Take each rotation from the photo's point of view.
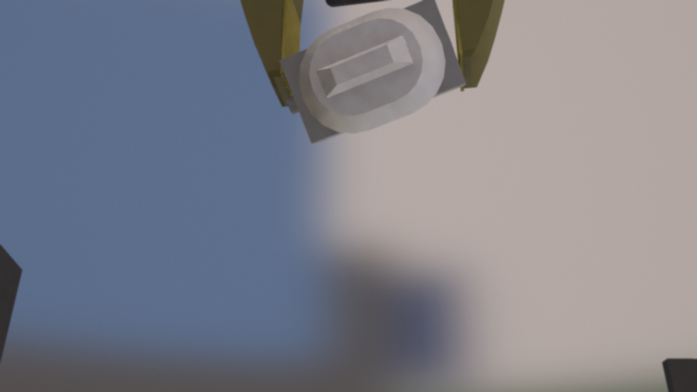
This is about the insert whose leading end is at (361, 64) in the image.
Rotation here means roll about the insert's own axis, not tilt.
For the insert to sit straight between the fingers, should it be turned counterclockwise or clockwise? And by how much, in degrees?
16 deg clockwise
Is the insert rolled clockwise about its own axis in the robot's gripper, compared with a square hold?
no
